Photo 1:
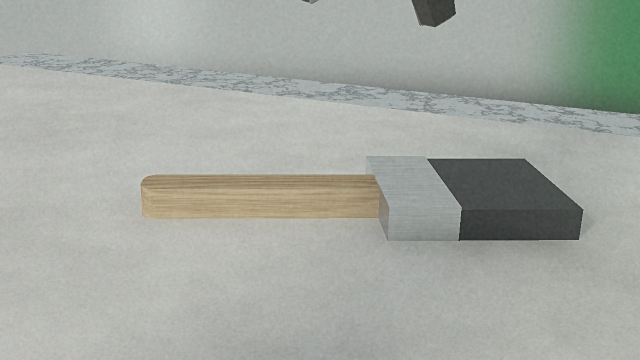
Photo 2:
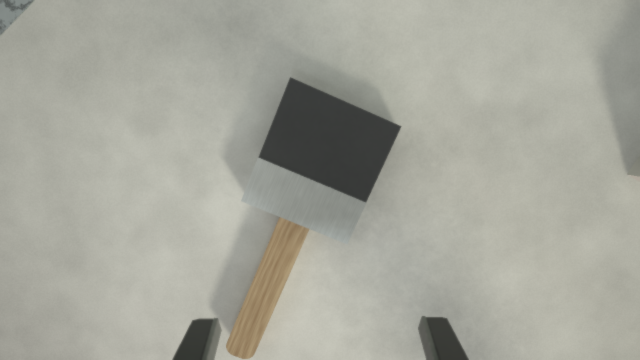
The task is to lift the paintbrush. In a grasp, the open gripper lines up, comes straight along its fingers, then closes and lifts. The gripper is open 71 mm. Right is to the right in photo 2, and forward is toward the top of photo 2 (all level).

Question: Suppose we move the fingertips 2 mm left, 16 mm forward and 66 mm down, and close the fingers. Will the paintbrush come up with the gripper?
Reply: No
